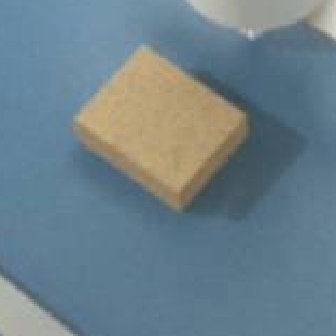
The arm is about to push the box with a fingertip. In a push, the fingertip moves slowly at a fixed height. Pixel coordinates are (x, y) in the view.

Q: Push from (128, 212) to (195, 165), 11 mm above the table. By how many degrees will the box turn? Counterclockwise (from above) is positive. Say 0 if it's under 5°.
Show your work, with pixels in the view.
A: In the view, it goes mostly right.
The center of mass is at (161, 127).
The push's line passes below the center of mass.
Pushing right, below the center of mass, turns it counterclockwise.
Answer: 29
